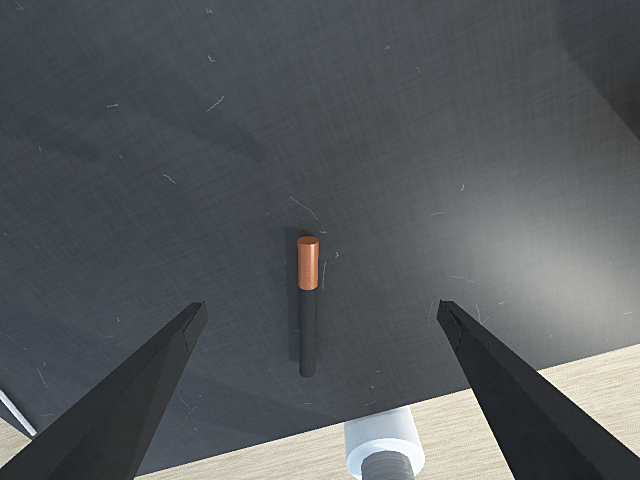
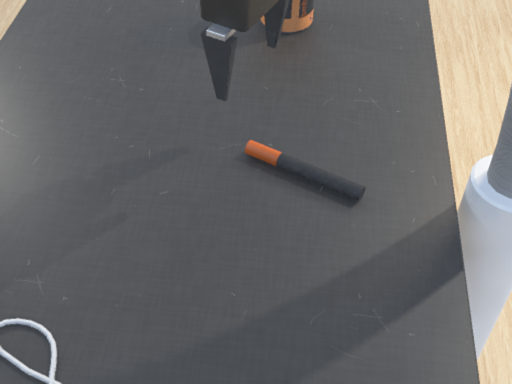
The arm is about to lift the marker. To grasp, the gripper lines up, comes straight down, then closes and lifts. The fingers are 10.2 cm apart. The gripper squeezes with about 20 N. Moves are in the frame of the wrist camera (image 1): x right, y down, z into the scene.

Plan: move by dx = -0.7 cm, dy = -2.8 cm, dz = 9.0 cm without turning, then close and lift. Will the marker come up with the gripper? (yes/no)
yes
